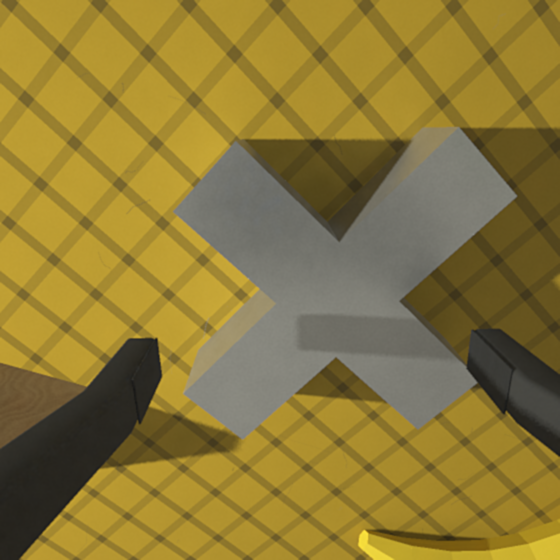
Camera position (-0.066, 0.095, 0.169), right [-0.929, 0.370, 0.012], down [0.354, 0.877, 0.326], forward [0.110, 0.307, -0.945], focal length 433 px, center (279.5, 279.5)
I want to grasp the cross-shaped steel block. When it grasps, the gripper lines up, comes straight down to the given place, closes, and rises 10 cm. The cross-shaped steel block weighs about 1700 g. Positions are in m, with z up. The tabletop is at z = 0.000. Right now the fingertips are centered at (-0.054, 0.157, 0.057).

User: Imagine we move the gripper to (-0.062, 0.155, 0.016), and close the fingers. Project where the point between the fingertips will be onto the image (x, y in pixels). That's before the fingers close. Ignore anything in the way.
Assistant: (325, 288)

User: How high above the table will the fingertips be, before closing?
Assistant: 0.016 m

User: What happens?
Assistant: It's held firmly, and lifts cleanly.
